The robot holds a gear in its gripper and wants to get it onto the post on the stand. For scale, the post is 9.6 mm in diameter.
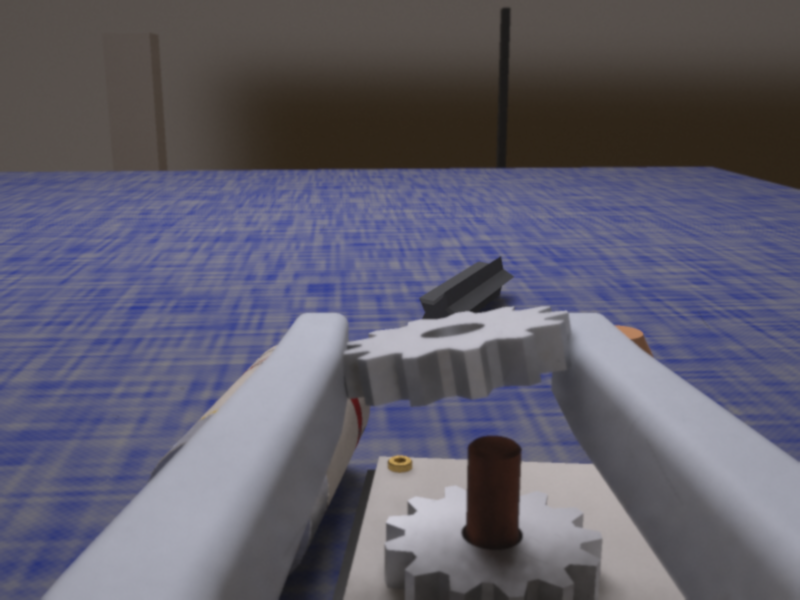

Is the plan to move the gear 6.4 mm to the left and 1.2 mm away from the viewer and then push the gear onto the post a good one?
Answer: Not yet. That move goes the wrong way. Swing the gear's tail end 11 degrees to the right and 7 degrees toward the viewer, pivoting on its bottom. Shift the gear 6.4 mm to the right and 1.2 mm away from the viewer. Then push it straight on.
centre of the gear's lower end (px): [459, 373]
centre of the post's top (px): [494, 444]
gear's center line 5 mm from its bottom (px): [455, 345]
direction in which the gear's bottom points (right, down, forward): [0.17, 0.98, 0.12]
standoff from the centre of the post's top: 13.6 mm
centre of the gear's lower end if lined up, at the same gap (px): [496, 372]
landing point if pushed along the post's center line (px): [458, 445]
